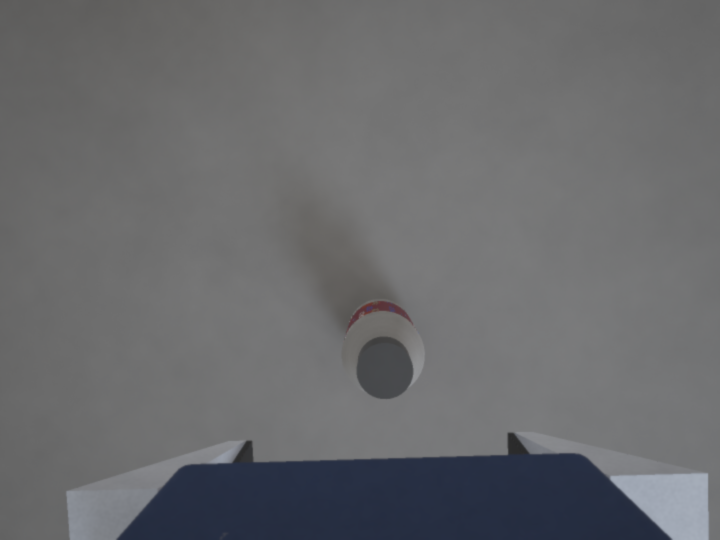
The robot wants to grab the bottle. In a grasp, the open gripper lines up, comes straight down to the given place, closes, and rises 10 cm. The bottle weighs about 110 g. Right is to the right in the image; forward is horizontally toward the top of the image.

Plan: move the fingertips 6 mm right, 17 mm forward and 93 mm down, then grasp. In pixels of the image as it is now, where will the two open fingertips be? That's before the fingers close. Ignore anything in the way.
[309, 342] and [464, 337]

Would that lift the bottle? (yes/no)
yes
